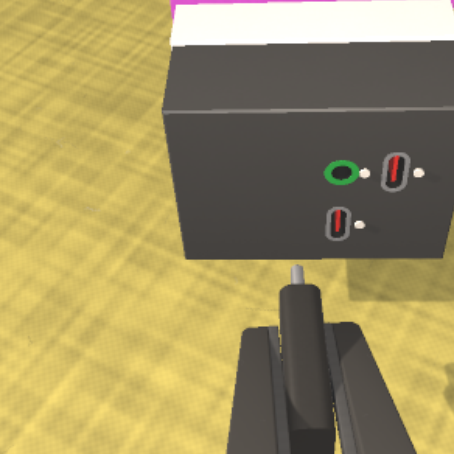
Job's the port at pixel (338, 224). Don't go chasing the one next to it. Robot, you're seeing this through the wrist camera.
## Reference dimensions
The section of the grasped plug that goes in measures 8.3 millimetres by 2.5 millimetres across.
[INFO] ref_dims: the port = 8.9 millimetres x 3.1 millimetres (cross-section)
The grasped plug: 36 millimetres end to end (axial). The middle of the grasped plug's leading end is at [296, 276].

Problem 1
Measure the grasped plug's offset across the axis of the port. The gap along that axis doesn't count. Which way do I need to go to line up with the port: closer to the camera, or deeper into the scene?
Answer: Closer to the camera.
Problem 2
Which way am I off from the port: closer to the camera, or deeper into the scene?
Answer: Deeper into the scene.
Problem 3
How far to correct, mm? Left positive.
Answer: -8.9 mm
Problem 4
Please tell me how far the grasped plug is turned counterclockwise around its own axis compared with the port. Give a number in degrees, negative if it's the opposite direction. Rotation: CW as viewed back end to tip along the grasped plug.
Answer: 0.0
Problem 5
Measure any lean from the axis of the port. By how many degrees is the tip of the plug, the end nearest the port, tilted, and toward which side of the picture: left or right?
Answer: 2.8° to the left
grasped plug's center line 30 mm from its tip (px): [308, 414]
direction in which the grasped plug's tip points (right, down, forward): [-0.01, -0.70, 0.71]
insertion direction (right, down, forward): [0.04, -0.71, 0.71]
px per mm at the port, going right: 4.9
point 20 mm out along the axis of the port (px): [344, 305]
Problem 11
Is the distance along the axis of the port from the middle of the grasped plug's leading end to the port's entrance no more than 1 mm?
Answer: no
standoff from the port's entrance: 8.5 mm
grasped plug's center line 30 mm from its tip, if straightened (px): [300, 414]
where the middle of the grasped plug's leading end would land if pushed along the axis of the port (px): [296, 244]
